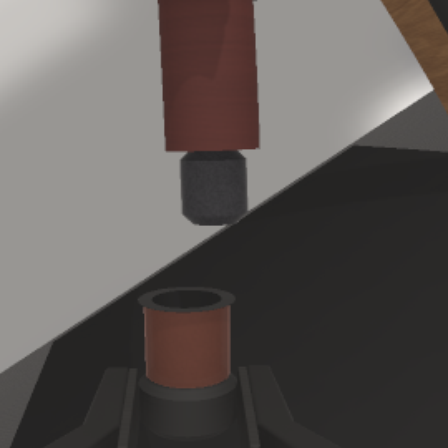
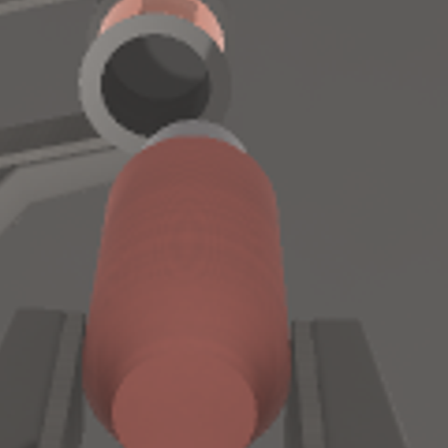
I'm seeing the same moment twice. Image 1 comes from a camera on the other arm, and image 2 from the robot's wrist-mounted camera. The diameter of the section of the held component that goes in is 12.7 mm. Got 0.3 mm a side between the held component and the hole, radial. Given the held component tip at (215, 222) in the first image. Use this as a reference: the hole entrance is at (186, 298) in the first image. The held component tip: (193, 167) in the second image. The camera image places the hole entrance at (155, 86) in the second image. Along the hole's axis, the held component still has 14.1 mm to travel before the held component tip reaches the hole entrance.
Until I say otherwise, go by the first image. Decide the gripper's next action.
Shift the held component 5.7 mm to the left and 3.8 mm toward the viewer. Then push it straight in.
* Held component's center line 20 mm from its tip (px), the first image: (211, 117)
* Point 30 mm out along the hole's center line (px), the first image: (182, 140)
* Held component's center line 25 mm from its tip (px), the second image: (190, 259)
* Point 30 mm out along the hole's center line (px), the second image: (141, 182)
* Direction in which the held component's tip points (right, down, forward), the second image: [0.09, -0.33, 0.94]
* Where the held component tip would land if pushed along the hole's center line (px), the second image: (196, 123)
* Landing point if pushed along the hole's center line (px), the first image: (216, 293)
